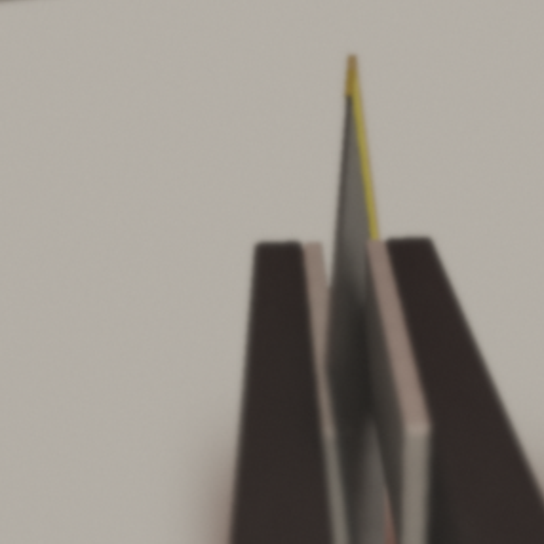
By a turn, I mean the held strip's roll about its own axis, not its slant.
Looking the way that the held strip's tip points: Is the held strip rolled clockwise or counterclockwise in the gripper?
counterclockwise
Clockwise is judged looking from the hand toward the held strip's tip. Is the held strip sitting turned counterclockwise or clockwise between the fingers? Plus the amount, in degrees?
counterclockwise, 7°
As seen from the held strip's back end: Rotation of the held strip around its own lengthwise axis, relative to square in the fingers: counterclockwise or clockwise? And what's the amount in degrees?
counterclockwise, 7°
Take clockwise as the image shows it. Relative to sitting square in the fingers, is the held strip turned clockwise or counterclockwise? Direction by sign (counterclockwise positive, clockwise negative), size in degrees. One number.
7
